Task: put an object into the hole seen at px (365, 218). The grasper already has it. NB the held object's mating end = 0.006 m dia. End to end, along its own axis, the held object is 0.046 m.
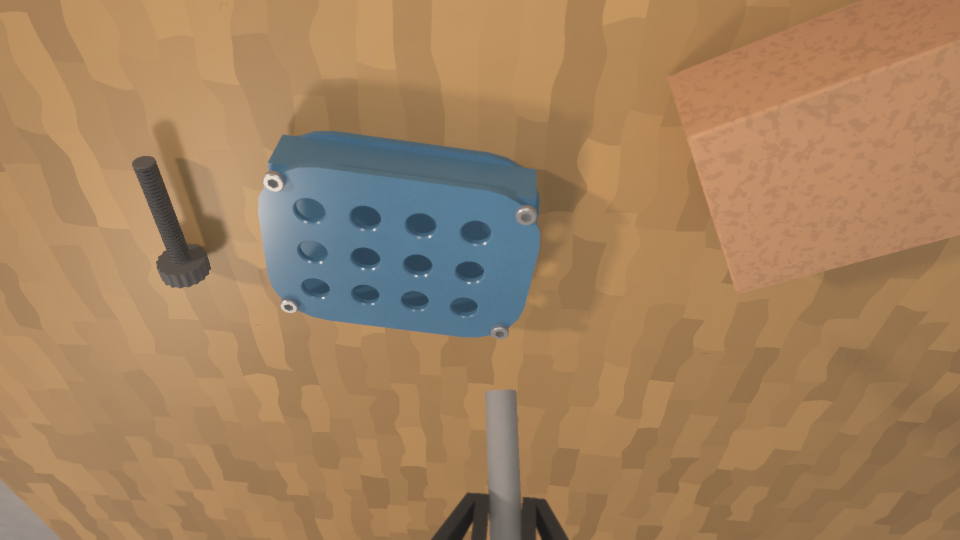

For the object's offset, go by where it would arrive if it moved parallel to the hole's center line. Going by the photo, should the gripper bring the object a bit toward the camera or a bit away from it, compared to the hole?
A bit away from the camera, 9.4 mm.
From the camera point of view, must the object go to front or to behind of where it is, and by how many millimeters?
To behind, 9.4 mm
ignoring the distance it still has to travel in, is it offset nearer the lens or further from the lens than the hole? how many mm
nearer the lens, 9.4 mm
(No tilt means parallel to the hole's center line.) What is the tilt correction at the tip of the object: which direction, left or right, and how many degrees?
Right, 10°
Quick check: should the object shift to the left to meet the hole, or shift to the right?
It should shift to the left.
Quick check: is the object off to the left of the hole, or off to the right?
It's off to the right.
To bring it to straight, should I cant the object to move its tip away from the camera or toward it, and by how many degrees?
Tip away from the camera, 31°
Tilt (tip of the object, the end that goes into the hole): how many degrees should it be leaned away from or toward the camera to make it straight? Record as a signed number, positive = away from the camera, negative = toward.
31°
